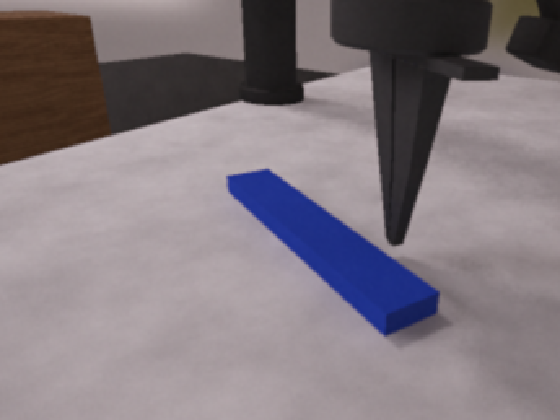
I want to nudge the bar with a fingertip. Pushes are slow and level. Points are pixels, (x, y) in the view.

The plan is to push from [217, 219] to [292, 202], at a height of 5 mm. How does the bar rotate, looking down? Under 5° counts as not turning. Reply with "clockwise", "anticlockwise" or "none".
clockwise
